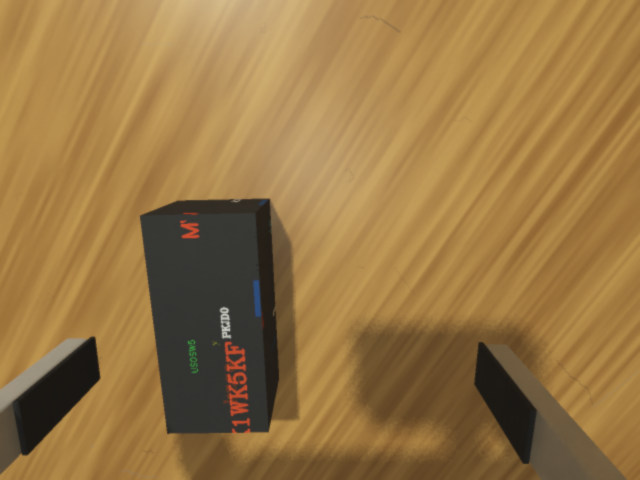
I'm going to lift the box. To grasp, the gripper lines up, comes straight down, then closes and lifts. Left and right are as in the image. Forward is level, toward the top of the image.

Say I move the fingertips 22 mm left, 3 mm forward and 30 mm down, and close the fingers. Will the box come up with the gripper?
Yes.

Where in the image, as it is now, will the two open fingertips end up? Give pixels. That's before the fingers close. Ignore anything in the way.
(80, 306) and (381, 310)

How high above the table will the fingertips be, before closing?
13 mm

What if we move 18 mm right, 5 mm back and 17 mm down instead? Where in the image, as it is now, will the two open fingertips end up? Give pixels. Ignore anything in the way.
(186, 344) and (513, 349)

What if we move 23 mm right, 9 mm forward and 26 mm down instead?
(204, 293) and (520, 297)

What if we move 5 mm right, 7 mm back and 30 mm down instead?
(160, 332) and (458, 336)
